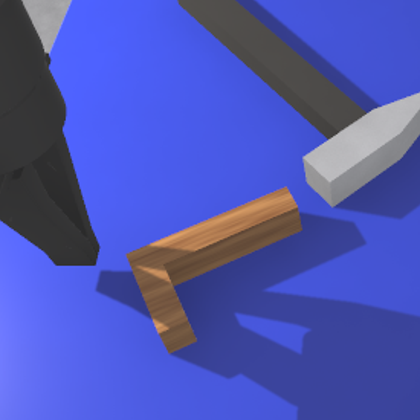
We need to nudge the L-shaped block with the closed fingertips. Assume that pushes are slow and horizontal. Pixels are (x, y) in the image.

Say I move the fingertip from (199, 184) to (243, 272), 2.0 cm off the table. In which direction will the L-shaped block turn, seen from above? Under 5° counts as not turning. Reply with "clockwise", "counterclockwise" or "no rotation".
clockwise
